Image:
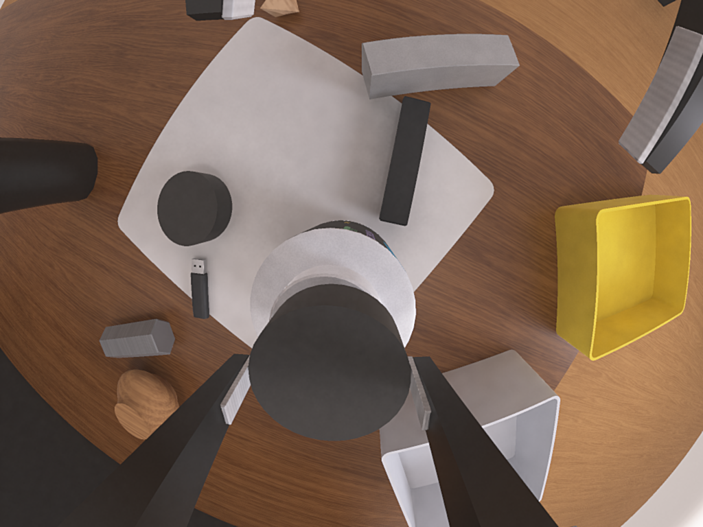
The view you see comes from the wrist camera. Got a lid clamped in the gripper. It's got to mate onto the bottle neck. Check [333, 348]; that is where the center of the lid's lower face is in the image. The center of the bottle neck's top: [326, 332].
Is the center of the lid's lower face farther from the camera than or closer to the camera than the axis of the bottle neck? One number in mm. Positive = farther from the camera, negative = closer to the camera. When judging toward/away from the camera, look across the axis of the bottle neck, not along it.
4.8

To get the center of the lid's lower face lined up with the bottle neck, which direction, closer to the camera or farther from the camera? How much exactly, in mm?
4.8 mm closer

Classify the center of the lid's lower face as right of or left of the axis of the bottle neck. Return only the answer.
right

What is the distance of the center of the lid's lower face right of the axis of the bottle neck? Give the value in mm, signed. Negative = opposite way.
4.5

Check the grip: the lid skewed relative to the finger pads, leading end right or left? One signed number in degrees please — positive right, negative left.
0
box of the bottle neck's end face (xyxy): [271, 276, 383, 379]
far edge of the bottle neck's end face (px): [316, 378]
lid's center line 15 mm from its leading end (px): [330, 365]
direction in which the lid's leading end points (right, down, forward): [0.01, -0.20, 0.98]
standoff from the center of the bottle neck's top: 3.9 mm
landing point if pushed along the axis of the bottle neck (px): [333, 344]
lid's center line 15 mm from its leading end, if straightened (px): [329, 366]
